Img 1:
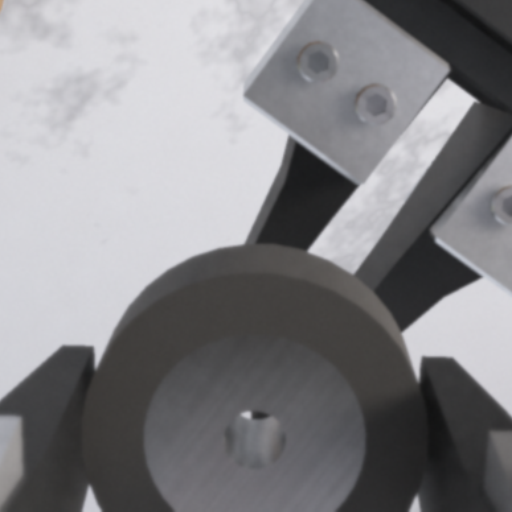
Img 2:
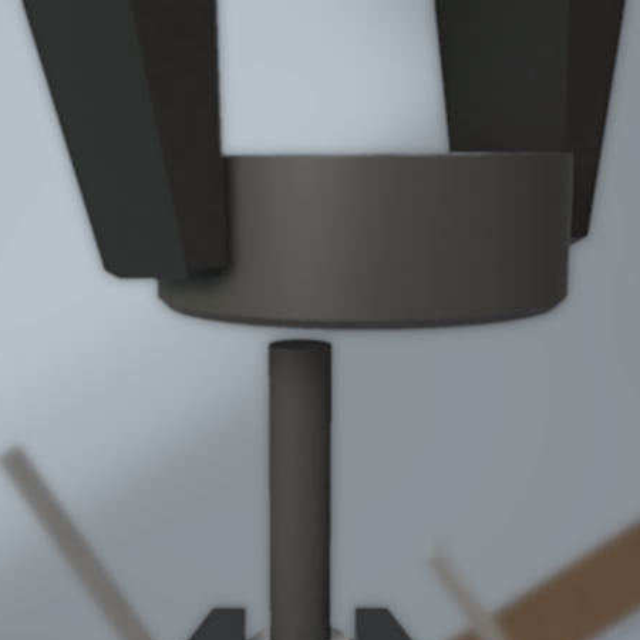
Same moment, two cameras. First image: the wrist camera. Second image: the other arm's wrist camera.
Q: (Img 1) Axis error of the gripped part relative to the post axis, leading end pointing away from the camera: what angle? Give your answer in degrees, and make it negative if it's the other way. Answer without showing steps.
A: -1
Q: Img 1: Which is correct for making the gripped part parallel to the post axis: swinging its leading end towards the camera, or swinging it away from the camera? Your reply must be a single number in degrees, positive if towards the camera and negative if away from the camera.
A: -1
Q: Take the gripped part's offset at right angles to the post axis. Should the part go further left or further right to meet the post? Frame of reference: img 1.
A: right
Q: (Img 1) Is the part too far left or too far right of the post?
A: left
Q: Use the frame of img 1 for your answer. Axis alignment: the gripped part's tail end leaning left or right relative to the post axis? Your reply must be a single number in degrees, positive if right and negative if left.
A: -1
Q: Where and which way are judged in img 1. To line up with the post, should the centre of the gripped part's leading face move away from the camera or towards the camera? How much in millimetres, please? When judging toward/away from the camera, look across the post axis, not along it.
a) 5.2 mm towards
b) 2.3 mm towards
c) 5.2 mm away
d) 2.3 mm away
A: c
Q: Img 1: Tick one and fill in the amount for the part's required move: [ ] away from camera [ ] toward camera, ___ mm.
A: Away from camera, 5.2 mm
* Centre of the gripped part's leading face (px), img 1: x=257, y=393
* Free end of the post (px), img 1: x=275, y=429
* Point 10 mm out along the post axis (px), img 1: x=275, y=471
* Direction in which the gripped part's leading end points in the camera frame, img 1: [0.01, -0.17, 0.99]
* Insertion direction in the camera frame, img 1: [0.00, -0.14, 0.99]
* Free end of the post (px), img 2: x=300, y=343
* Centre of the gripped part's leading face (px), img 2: x=360, y=302
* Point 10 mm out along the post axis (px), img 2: x=300, y=215
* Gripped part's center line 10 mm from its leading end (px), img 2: x=361, y=166
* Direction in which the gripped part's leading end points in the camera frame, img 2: [0.01, 0.98, 0.20]
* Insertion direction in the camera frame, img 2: [0.00, 0.98, 0.22]
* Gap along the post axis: 3.8 mm
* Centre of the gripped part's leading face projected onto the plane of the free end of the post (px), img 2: x=360, y=351
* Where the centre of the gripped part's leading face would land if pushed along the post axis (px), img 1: x=257, y=380
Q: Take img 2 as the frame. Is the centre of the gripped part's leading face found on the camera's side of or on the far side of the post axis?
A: Camera's side
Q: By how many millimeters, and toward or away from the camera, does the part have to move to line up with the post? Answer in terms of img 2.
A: 3.0 mm away from the camera.
